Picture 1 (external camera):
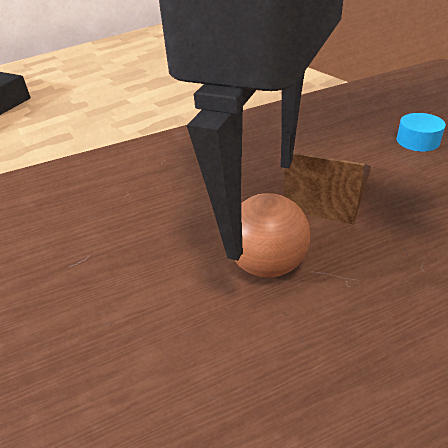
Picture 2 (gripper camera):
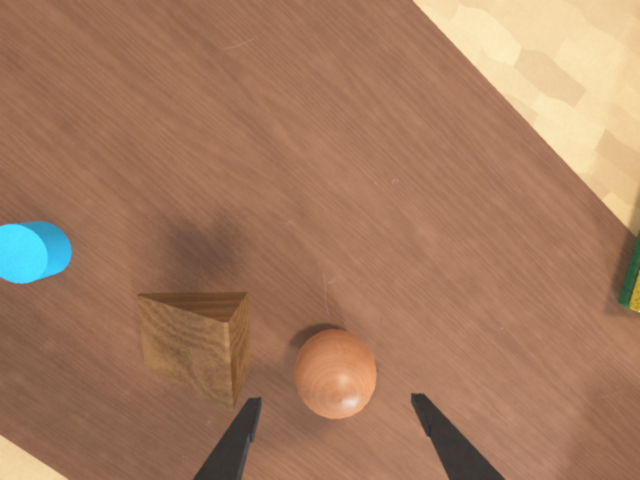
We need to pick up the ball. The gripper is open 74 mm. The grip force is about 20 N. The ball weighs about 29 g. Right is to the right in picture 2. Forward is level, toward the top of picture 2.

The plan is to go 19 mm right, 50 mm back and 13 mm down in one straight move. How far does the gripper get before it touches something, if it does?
All the way
